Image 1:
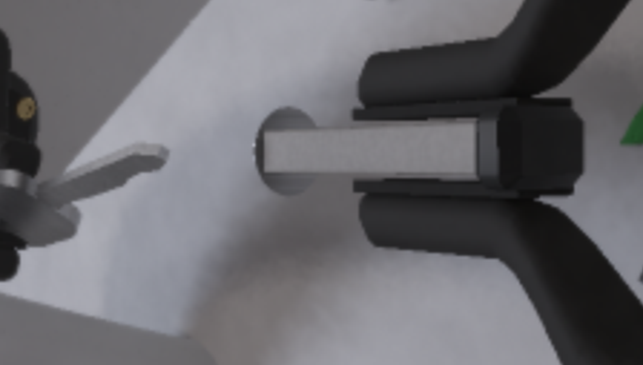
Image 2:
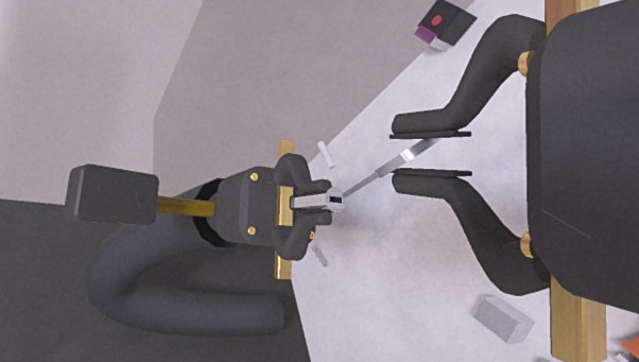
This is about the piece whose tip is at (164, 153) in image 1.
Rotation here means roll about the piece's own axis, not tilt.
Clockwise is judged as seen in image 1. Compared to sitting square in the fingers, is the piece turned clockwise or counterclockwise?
Clockwise
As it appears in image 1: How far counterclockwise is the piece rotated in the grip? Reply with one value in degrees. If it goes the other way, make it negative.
-25
